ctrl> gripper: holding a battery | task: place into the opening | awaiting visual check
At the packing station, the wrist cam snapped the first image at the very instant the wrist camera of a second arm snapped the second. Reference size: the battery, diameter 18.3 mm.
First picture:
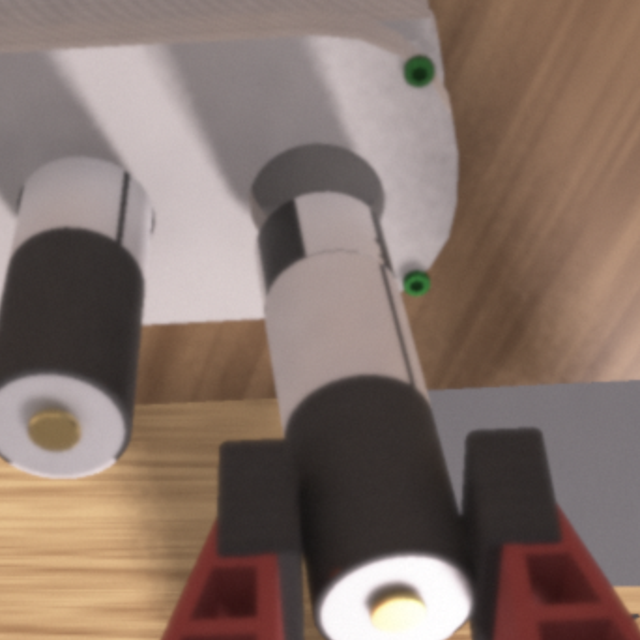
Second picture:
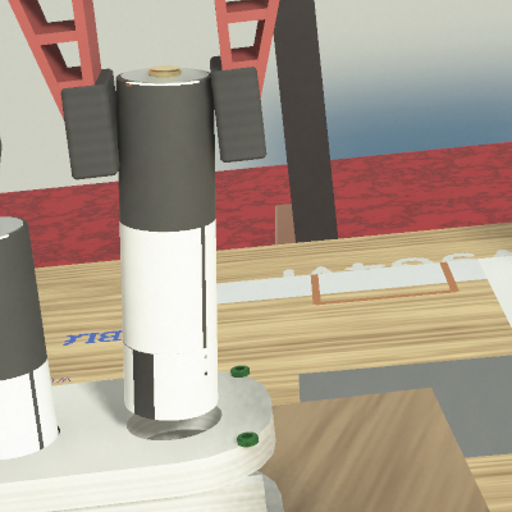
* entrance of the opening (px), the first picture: (316, 203)
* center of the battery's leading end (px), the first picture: (319, 246)
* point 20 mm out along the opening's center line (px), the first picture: (321, 291)
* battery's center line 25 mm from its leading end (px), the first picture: (344, 364)
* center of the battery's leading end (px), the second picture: (171, 402)
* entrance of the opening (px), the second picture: (174, 419)
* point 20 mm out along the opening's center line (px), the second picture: (162, 324)
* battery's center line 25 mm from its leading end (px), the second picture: (168, 280)
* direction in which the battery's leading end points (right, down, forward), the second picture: [0.01, 0.98, 0.19]
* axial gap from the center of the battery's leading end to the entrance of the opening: 5.2 mm
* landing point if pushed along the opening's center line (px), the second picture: (174, 426)
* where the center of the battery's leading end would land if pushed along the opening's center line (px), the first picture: (318, 224)
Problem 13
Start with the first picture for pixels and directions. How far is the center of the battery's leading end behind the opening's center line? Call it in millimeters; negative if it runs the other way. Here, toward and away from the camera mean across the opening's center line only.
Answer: 3.5
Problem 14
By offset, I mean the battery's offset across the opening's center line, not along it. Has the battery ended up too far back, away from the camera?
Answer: Yes
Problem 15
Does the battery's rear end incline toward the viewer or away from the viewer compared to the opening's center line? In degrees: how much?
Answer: 1 degree away
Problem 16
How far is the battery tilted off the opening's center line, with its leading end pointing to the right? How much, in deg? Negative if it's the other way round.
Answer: -6
